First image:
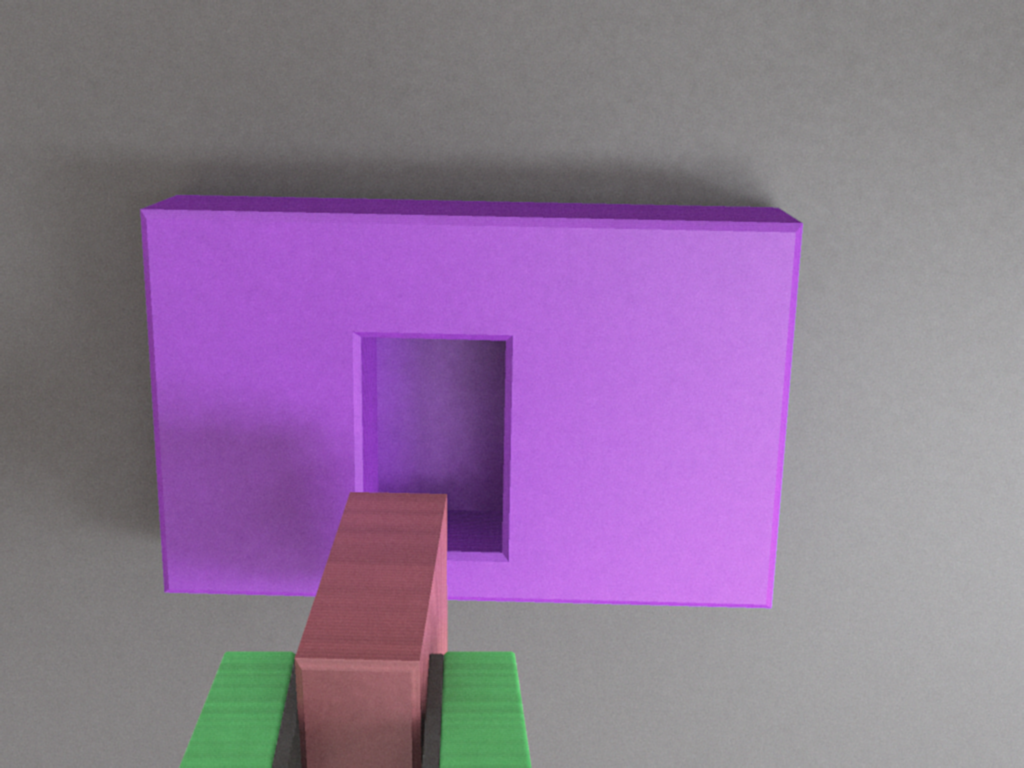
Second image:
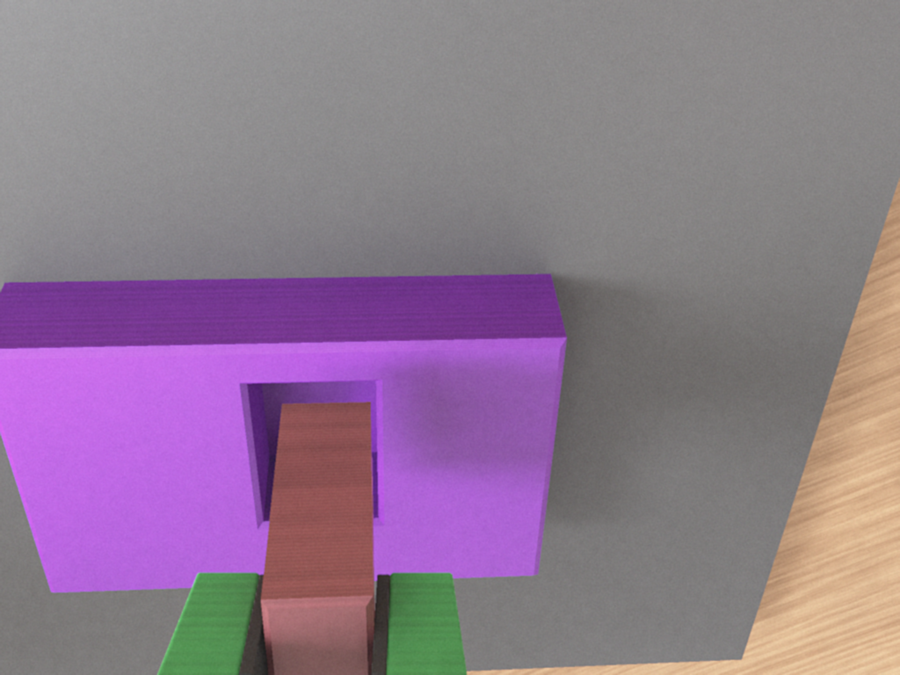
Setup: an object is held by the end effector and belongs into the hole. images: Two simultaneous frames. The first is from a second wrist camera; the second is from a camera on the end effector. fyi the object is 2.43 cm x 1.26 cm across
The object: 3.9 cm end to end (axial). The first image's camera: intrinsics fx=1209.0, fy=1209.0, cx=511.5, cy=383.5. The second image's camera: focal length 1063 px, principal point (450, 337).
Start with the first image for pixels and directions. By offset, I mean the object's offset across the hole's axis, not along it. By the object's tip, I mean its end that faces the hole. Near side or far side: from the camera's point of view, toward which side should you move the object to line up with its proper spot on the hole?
Near side
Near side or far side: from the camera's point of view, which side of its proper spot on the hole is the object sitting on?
Far side
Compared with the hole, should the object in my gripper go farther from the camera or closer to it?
It should go closer to the camera.
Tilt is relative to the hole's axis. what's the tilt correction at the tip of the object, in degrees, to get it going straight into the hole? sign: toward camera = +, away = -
-6°
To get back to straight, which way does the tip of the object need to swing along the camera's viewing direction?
Away from the camera
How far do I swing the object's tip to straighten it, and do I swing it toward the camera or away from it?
6°, away from the camera
